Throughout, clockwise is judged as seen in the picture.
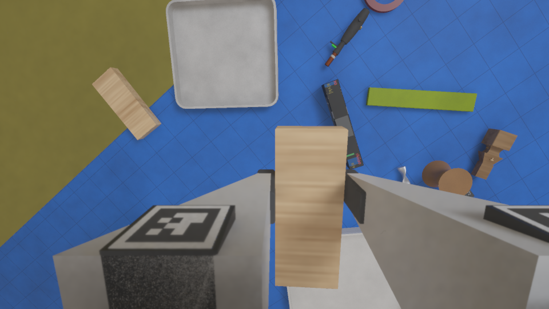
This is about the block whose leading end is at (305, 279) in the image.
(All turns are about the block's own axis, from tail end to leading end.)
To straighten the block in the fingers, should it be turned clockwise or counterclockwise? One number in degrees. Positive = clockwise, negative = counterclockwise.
-4

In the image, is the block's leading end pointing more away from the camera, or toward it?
Away
